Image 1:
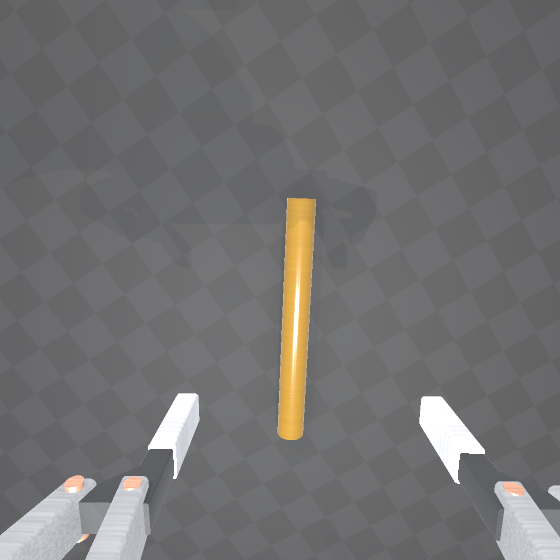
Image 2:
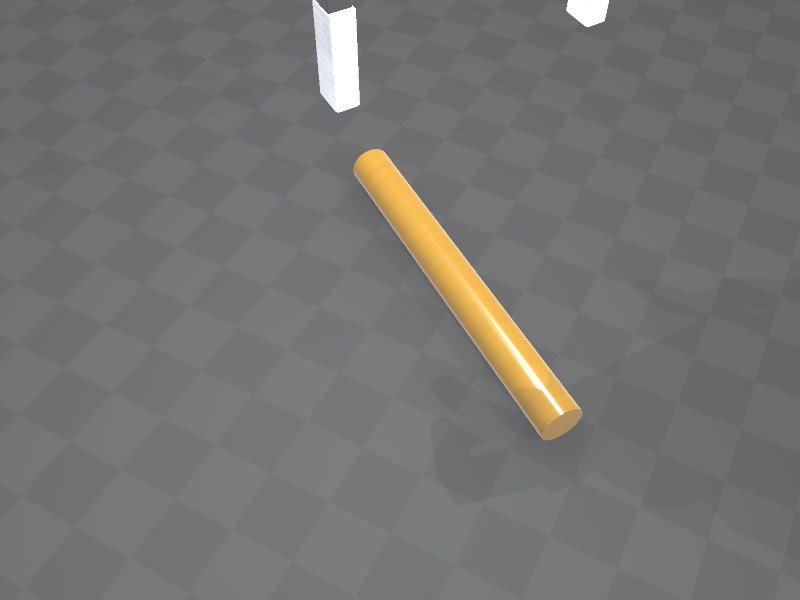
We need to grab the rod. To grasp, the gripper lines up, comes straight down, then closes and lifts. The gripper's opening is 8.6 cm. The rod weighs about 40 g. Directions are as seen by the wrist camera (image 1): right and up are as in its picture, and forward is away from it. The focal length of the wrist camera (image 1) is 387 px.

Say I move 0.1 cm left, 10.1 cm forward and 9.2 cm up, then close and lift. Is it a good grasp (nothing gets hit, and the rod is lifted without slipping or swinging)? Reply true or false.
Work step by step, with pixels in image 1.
Open fingertips: (230, 216) and (362, 217)
Their height above the table: 0.6 cm
Way in: clear.
The fingers overlap it by 1.2 cm from their tips.
Width at the pads: 1.8 cm
Once gripped, the pads press on it head-on.
Weight: about 40 g
Center of mass: (295, 322), 7.1 cm horizontally from the middle of where it's gripped
The pads can hold that.
Answer: true
